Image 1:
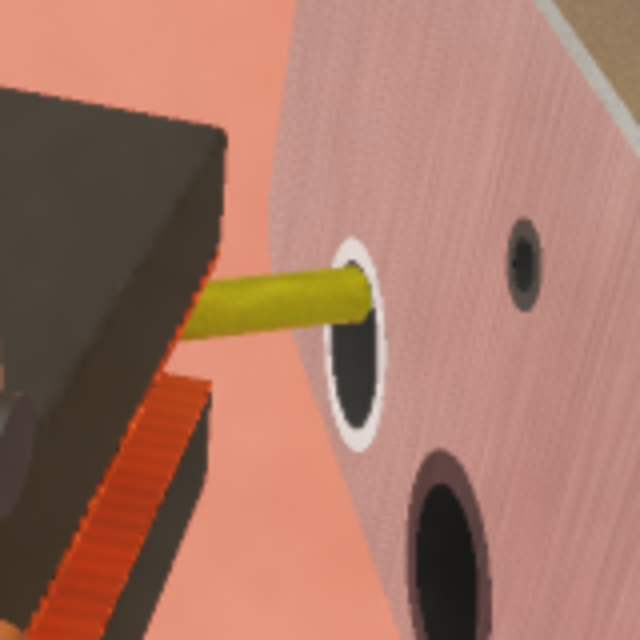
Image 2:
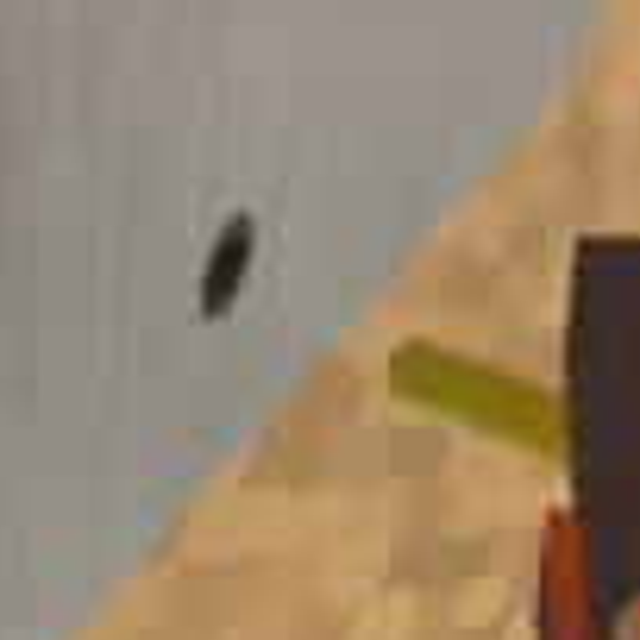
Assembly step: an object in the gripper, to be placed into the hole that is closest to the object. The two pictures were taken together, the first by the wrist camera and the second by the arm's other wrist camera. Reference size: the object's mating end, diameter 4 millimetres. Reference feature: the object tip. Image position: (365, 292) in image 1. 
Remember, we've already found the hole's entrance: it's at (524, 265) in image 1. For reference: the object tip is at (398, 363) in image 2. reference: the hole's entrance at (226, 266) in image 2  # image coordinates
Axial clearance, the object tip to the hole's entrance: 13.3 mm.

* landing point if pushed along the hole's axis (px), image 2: (201, 293)
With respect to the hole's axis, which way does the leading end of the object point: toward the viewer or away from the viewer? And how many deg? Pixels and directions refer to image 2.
6° away
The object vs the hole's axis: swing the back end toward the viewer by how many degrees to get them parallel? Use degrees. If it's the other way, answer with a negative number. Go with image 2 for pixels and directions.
-6
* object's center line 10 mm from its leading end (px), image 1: (227, 307)
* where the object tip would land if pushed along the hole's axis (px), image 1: (538, 289)
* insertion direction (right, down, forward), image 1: [0.91, -0.03, 0.42]
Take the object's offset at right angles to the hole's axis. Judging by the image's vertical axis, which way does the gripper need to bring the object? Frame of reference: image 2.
Up
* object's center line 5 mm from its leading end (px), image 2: (471, 392)
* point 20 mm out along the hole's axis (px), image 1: (261, 267)
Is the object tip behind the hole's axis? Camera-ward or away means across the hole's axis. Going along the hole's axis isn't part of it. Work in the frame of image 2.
no
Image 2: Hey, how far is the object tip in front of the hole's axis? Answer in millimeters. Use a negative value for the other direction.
2.6
